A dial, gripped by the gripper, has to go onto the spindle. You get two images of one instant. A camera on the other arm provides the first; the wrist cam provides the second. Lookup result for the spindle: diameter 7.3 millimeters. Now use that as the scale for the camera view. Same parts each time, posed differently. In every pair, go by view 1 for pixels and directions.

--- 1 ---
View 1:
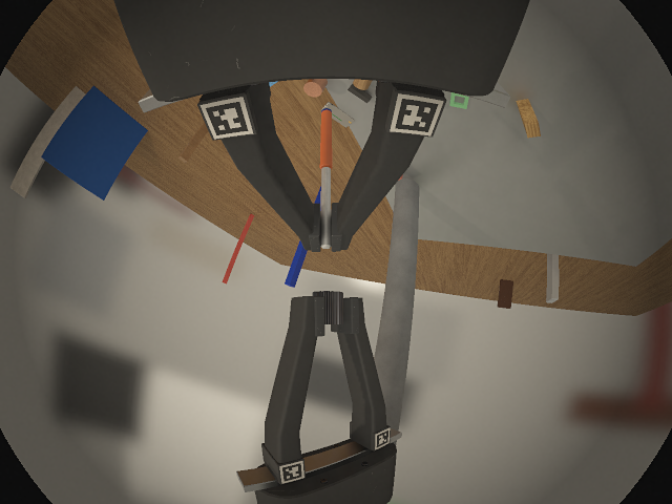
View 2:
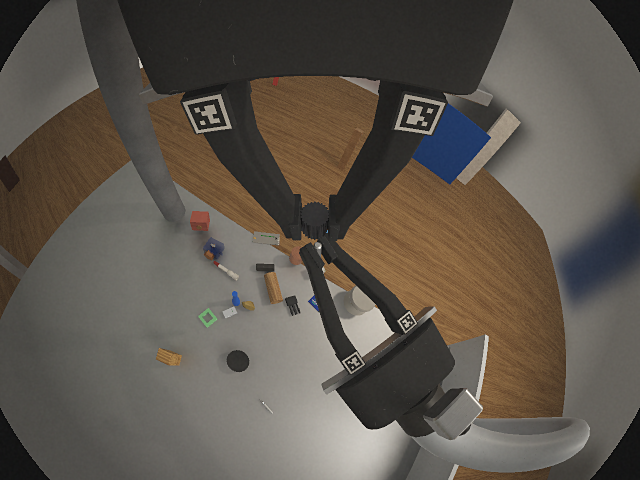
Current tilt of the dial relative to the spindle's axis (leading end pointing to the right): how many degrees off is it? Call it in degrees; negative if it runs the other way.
1.0

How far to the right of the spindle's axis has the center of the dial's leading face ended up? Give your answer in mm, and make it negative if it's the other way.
1.1

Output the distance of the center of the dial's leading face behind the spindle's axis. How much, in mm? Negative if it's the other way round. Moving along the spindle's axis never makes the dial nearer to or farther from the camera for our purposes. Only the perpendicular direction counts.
2.6

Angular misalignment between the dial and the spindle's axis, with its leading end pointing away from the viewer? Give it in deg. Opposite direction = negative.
0.8
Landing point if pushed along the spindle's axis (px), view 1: (327, 249)

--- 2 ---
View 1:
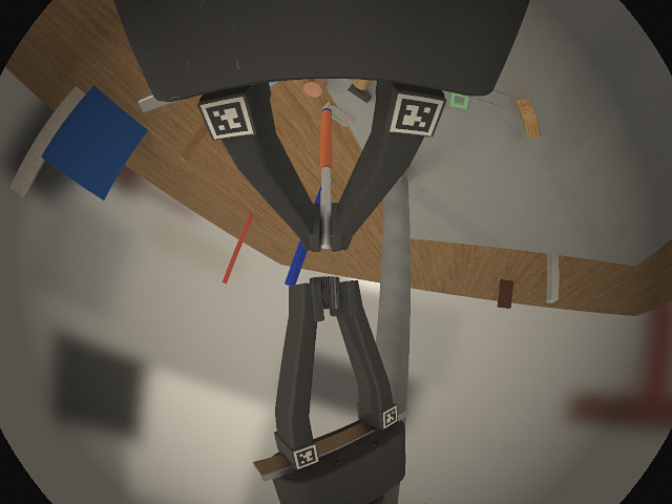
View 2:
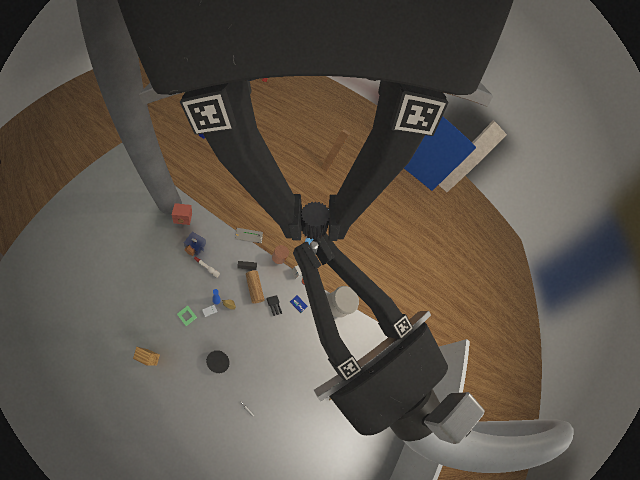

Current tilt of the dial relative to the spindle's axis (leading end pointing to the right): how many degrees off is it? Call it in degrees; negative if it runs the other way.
-2.2

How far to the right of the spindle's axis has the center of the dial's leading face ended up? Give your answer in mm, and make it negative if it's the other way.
-1.1

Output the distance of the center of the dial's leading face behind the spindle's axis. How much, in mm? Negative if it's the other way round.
5.7

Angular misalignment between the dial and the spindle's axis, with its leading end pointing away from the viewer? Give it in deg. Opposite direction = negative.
-1.4
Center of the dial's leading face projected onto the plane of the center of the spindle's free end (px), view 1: (324, 250)

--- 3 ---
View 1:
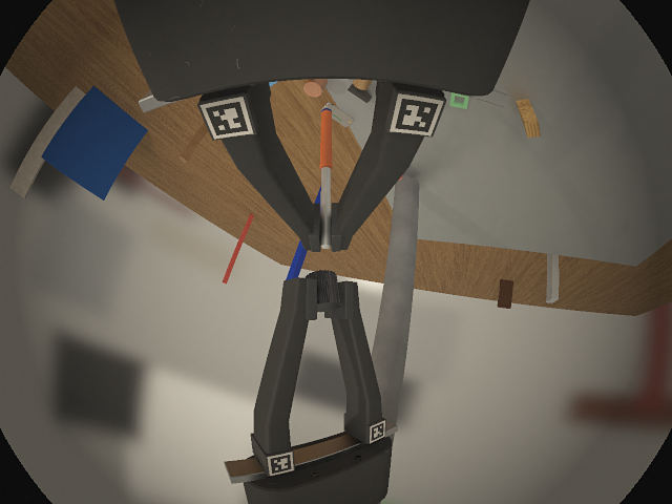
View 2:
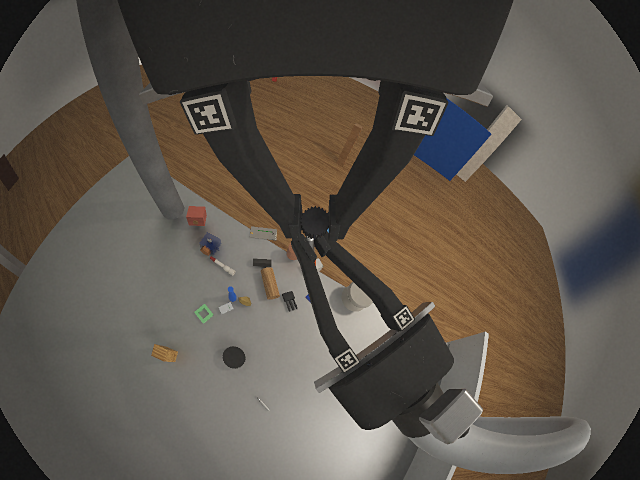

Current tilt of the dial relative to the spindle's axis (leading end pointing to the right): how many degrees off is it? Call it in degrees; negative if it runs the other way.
-6.1

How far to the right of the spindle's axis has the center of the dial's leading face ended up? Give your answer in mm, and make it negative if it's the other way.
-3.4

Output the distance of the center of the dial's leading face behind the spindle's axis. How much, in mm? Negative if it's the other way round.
-2.4

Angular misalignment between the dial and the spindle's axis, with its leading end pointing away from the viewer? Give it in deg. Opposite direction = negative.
15.3
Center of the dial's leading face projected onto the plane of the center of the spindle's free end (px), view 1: (320, 247)

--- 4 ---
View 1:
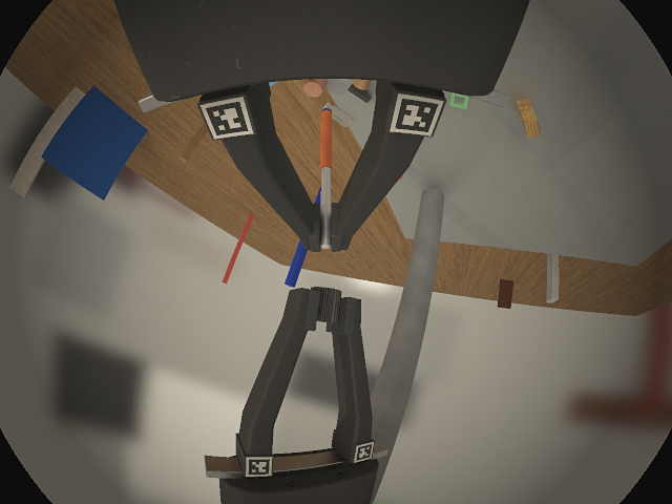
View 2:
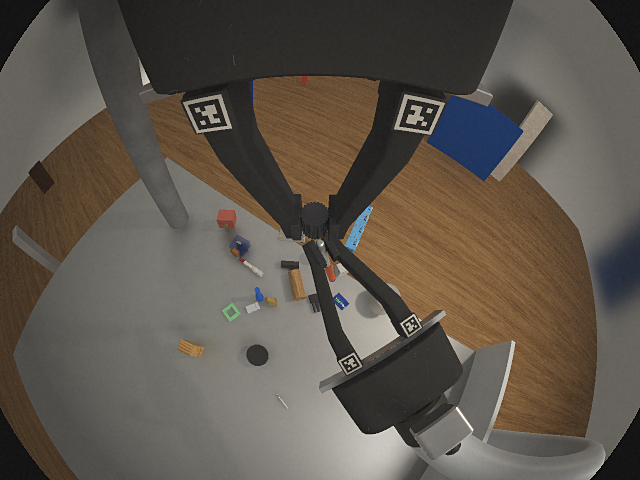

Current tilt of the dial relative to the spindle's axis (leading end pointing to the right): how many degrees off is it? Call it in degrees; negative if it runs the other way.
7.5

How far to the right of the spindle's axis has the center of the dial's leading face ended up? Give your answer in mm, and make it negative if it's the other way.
0.0

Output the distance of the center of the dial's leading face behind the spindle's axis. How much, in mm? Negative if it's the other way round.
-0.1

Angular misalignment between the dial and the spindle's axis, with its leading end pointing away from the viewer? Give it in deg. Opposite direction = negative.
3.7
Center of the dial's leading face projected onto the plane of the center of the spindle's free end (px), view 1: (326, 248)

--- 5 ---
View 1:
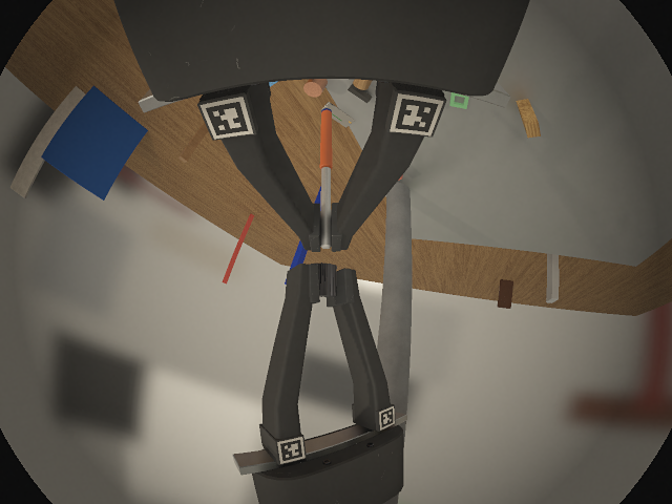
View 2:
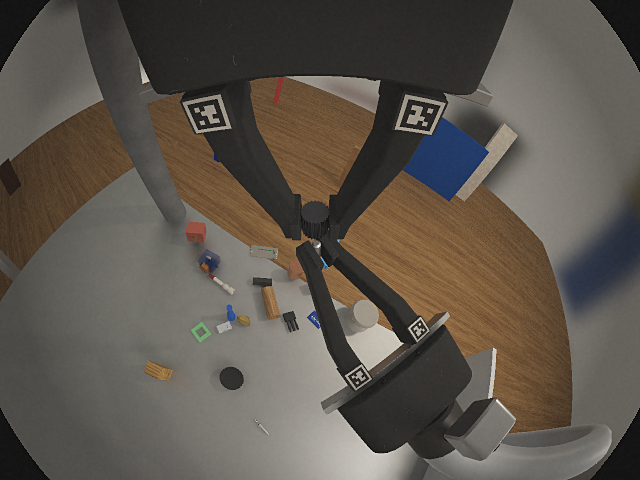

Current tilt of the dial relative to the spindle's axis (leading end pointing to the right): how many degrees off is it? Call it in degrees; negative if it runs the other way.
1.2

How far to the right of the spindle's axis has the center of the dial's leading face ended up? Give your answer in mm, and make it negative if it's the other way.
-2.8

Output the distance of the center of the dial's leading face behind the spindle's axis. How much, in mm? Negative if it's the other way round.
6.8

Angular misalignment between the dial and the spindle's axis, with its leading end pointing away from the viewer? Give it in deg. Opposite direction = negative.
-0.2
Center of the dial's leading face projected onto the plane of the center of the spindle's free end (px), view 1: (321, 250)
